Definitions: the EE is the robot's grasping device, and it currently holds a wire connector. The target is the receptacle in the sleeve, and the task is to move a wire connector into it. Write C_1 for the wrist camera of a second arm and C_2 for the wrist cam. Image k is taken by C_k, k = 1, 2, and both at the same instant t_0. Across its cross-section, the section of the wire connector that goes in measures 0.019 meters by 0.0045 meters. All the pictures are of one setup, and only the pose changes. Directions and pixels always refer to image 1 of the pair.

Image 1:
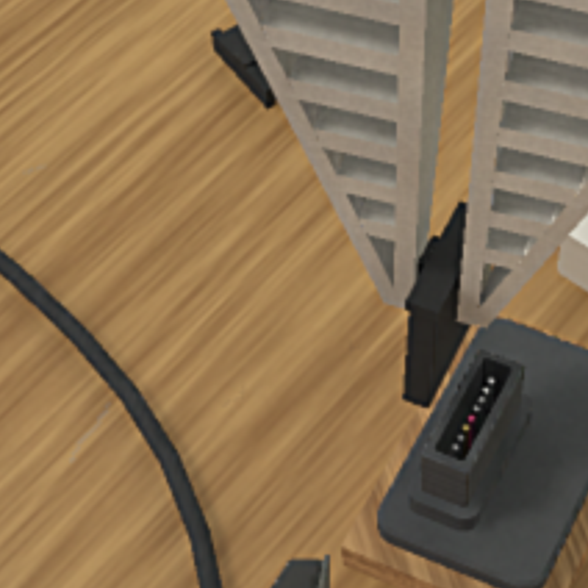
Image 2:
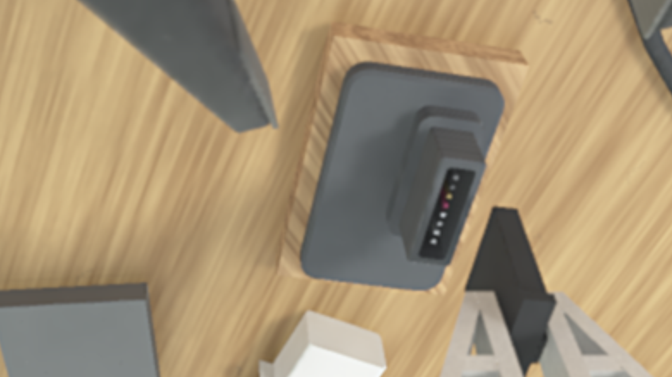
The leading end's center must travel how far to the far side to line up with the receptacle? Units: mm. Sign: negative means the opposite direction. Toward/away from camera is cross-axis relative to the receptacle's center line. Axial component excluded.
-4.4
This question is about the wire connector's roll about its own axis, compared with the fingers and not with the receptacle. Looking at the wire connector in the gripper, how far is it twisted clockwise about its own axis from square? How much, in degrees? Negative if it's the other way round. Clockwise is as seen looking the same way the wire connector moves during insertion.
8
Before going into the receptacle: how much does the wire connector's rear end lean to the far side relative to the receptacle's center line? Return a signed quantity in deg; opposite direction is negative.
1
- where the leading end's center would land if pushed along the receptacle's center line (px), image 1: (437,383)
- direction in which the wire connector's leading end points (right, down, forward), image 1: [-0.06, 0.50, 0.86]
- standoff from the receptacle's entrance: 6.1 mm

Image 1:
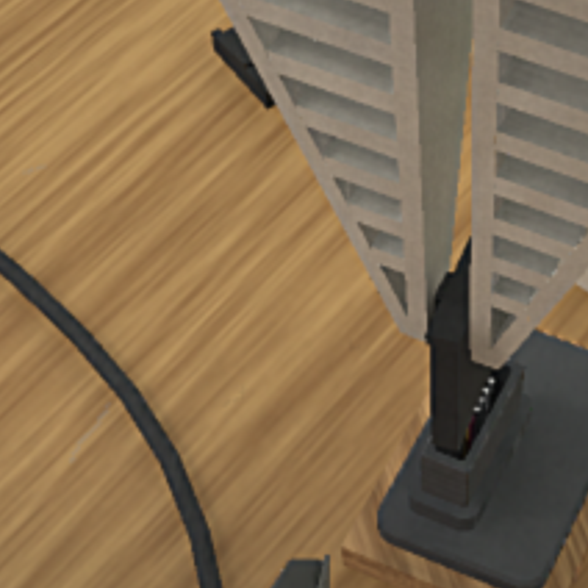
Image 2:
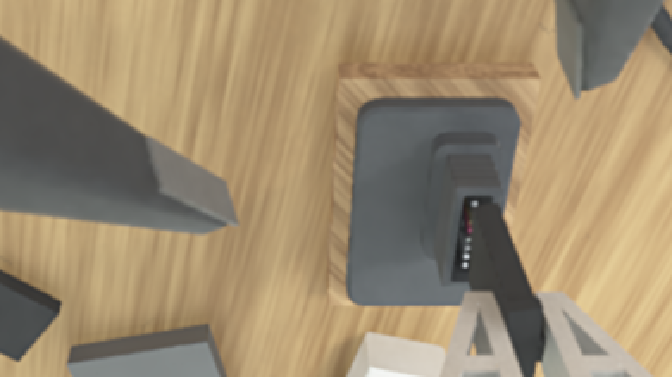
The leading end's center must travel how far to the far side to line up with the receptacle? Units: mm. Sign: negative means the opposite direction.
2.7
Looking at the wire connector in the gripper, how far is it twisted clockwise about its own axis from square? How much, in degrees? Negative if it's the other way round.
-6
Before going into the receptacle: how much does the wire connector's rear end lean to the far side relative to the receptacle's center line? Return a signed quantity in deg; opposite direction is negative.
6
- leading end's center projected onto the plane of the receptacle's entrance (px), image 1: (462,421)
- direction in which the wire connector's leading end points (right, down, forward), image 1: [0.01, 0.59, 0.81]
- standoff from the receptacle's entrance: 5.0 mm

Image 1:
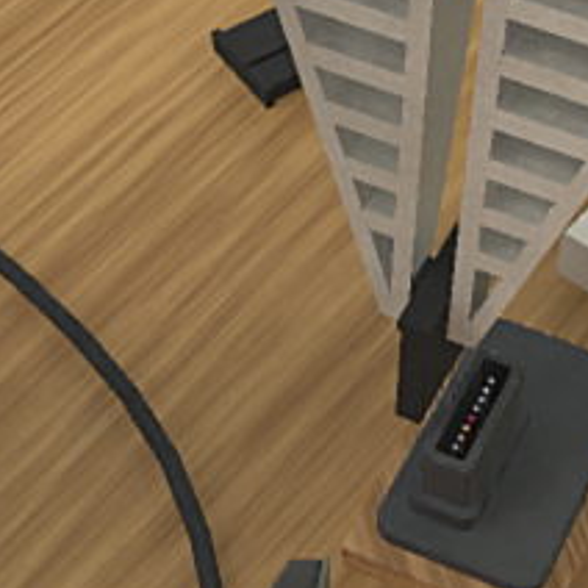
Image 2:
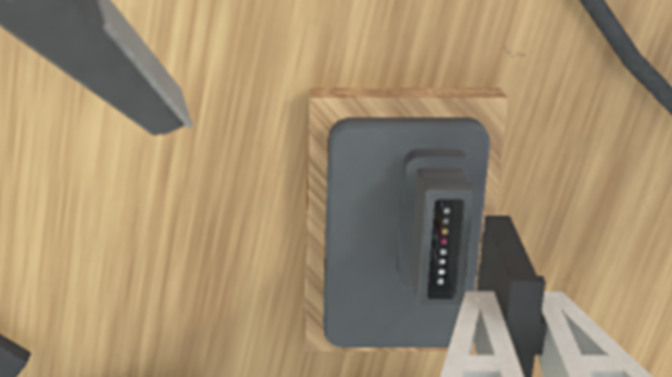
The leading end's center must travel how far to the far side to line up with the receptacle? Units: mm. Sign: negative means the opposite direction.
-4.5
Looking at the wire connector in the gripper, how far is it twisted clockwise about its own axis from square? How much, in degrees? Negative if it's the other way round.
0
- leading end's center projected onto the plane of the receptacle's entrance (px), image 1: (432,382)
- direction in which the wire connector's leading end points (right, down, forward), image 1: [-0.06, 0.49, 0.87]
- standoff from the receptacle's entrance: 1.6 mm
